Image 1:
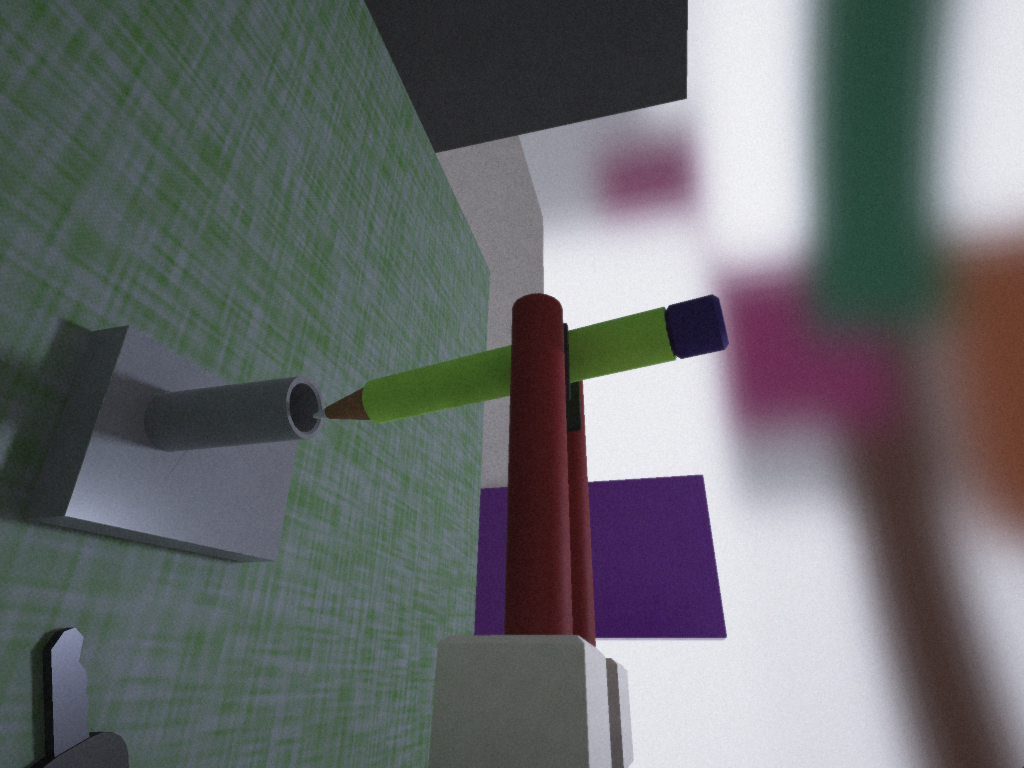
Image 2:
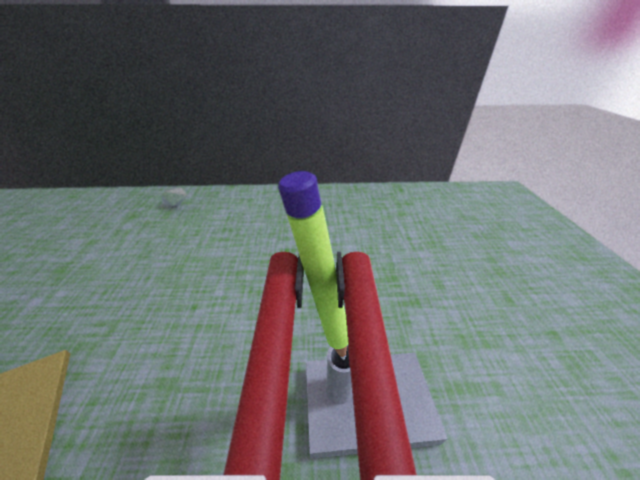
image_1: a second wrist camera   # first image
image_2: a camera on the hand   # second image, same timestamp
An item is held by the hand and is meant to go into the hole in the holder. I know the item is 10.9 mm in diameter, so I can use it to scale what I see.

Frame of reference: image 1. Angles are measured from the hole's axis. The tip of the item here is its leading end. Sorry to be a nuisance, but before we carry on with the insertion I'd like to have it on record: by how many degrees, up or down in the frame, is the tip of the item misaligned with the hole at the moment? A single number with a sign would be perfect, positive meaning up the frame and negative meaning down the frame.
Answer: -6°

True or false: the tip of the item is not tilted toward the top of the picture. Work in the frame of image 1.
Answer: True

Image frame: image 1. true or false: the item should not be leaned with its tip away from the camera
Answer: true

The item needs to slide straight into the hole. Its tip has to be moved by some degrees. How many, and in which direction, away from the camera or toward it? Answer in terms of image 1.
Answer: 9 degrees, toward the camera.

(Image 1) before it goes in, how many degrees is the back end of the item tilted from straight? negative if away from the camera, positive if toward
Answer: +9°

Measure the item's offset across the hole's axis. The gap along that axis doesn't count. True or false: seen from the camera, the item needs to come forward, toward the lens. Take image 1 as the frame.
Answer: False

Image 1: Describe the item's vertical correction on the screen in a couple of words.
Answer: Move it up

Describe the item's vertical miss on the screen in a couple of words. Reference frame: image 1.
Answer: Too far down

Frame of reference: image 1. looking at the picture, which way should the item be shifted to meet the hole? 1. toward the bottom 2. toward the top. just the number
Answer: 2
